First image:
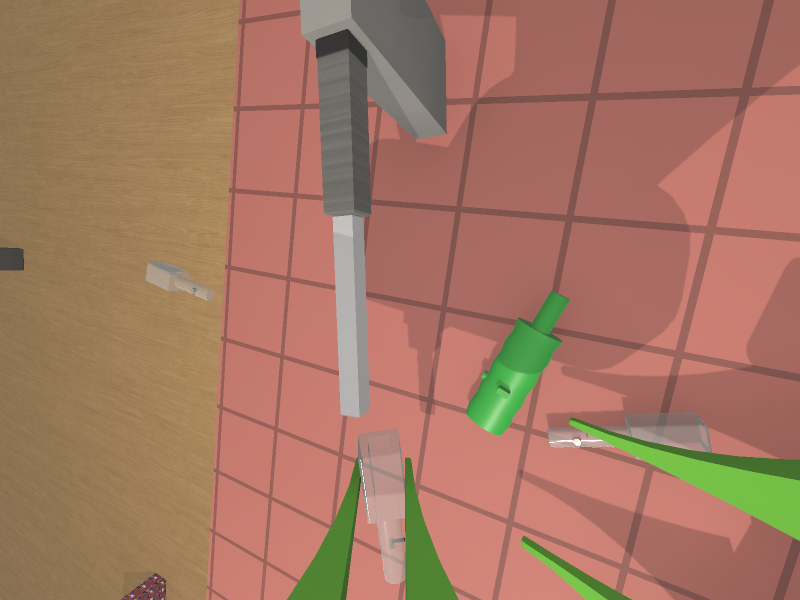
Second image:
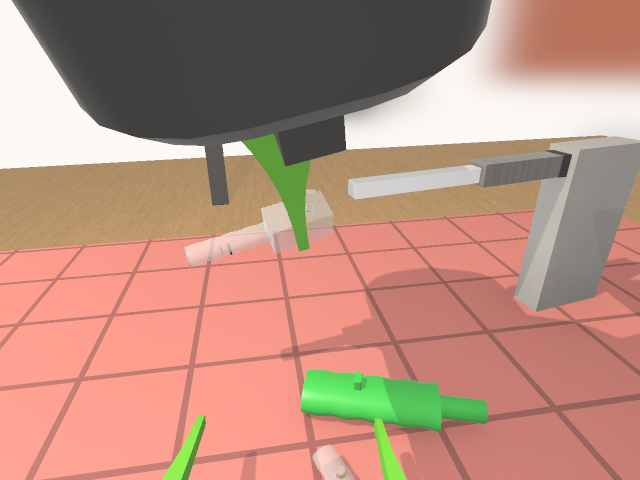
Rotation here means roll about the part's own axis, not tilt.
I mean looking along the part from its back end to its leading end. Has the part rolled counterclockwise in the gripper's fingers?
No
